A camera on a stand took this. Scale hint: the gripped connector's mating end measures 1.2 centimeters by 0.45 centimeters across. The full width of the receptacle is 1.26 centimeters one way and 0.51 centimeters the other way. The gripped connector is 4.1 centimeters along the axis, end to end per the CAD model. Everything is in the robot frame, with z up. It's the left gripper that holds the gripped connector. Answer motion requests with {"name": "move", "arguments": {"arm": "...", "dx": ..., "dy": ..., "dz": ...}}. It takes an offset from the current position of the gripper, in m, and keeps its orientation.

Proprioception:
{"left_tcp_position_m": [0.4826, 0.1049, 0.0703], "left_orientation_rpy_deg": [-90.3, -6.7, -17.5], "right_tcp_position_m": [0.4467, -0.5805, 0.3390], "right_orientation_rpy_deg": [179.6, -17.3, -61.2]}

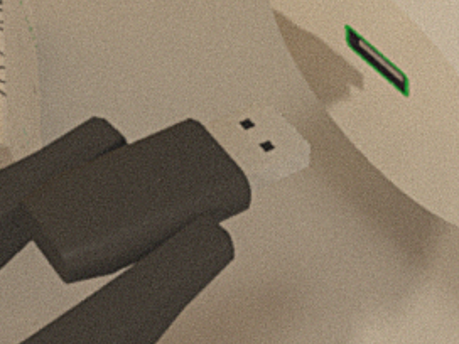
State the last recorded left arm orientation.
[-90.3, -6.7, -17.5]
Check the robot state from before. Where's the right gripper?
[0.4467, -0.5805, 0.3390]
